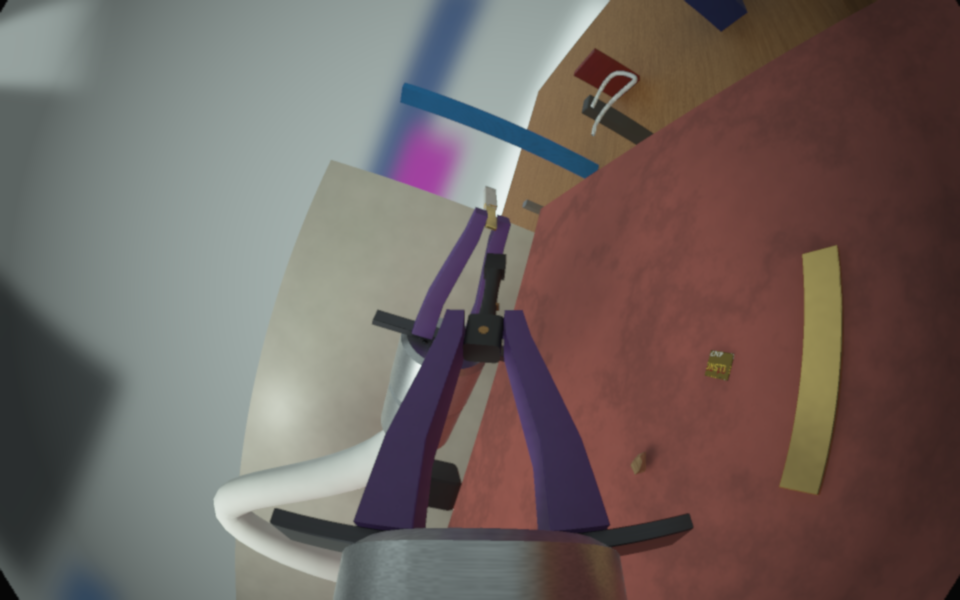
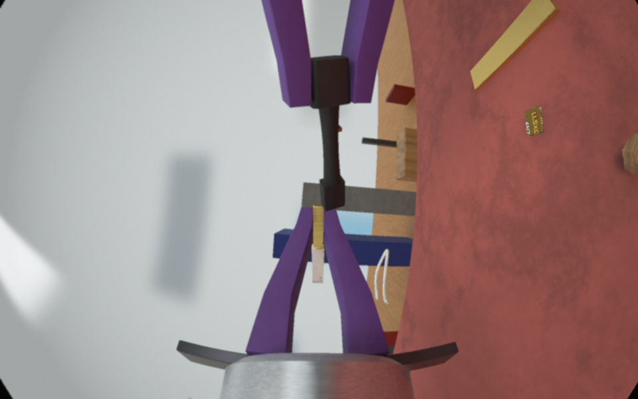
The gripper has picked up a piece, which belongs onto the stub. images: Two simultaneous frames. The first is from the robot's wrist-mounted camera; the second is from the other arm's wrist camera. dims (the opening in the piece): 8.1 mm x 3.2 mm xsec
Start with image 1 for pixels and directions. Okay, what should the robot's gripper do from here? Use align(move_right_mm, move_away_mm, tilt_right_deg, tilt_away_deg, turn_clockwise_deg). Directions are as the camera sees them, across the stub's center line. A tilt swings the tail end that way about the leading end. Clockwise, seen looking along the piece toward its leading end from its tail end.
align(-2.8, -16.8, 6, -4, 19)
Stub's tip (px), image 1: (491, 228)
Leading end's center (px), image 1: (496, 258)
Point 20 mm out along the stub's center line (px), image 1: (491, 240)
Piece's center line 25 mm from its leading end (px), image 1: (493, 279)
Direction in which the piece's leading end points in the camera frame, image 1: [0.12, -0.58, 0.80]
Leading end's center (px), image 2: (333, 204)
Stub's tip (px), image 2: (318, 205)
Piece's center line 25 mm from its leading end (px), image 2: (331, 172)
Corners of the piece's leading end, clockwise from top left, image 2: (320, 203), (340, 197), (345, 206), (325, 212)
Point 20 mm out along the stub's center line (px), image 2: (318, 181)
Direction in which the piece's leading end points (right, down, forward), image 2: [0.06, 0.75, 0.66]
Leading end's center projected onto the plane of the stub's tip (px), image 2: (332, 219)
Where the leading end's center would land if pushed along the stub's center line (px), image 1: (496, 250)
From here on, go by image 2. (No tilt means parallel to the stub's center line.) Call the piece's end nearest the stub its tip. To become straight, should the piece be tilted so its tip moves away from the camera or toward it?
It should be tilted so its tip moves toward the camera.
